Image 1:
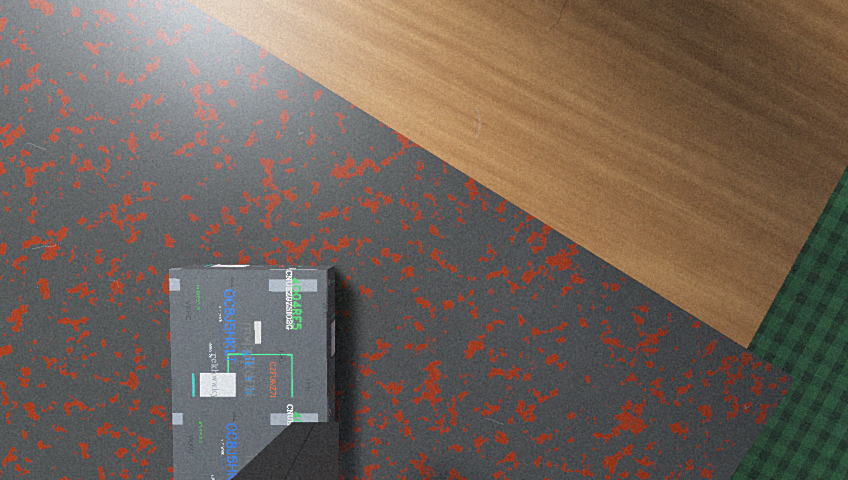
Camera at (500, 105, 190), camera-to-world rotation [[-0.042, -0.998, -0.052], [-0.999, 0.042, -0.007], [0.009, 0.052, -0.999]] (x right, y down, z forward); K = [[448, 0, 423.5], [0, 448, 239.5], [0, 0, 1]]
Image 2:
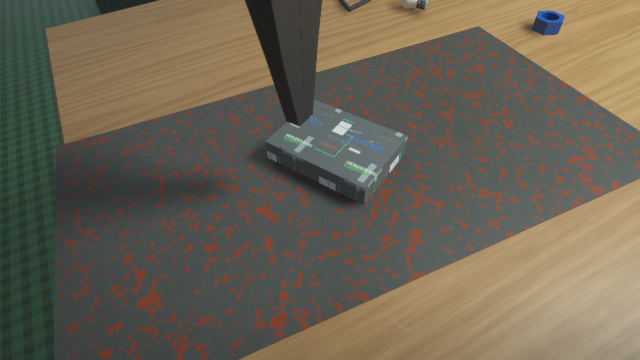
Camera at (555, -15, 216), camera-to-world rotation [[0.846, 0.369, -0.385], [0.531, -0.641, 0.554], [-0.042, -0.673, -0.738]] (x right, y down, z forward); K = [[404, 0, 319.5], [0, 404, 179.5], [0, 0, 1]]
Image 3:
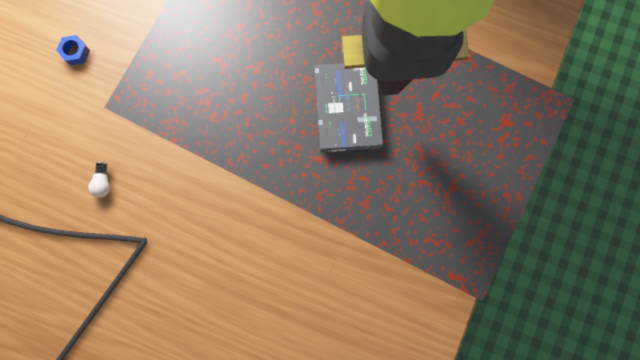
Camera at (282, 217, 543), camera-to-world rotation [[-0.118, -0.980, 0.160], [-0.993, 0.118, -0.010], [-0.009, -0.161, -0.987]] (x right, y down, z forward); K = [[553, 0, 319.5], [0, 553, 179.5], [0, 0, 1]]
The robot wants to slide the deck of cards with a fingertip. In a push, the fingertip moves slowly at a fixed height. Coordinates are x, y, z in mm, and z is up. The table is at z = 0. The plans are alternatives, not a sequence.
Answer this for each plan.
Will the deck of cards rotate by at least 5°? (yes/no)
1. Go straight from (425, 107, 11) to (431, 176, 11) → yes
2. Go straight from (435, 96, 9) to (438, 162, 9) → no
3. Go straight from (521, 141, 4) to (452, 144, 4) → yes
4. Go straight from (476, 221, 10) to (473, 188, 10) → yes
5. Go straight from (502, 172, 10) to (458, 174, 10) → no
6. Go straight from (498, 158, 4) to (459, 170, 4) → no
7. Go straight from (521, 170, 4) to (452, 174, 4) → no
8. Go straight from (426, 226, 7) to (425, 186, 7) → yes
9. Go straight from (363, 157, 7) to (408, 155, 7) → yes
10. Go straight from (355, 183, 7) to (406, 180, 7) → no
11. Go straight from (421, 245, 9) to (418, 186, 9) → yes
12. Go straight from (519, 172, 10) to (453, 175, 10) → no
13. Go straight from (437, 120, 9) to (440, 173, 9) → no
